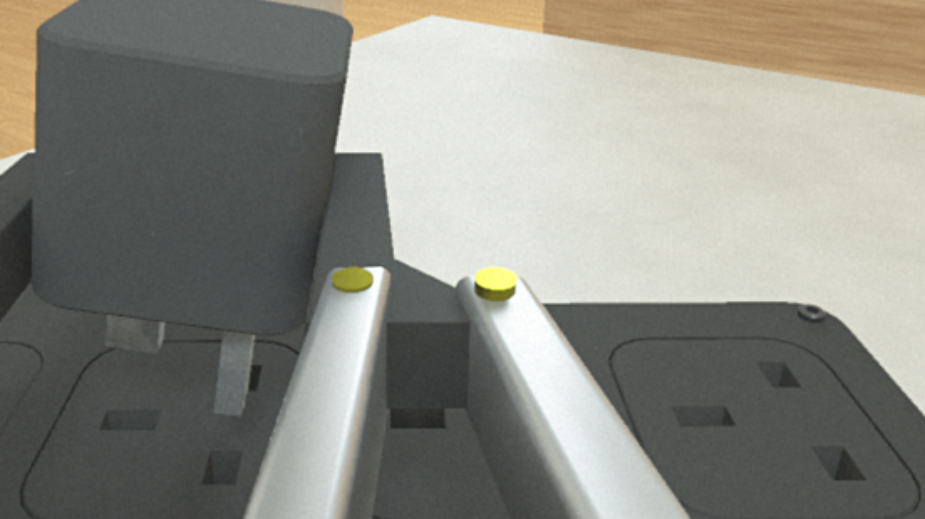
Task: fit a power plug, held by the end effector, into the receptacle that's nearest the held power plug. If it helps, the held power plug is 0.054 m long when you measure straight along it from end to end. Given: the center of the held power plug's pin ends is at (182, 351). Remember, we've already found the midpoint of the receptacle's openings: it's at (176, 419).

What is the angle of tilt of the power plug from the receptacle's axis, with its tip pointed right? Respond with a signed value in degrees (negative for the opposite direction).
-10

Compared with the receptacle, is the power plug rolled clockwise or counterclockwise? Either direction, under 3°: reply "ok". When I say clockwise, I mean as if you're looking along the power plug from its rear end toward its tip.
ok
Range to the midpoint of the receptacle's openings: 15.3 cm
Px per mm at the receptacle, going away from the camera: 3.9
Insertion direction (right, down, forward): [0.00, 0.92, 0.38]
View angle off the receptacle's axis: 52°
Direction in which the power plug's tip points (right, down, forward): [-0.17, 0.92, 0.36]

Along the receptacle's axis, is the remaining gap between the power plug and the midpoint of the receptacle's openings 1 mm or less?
No
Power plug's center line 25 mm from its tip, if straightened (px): (166, 210)
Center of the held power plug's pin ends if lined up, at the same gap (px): (168, 355)
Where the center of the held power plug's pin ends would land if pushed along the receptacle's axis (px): (189, 415)
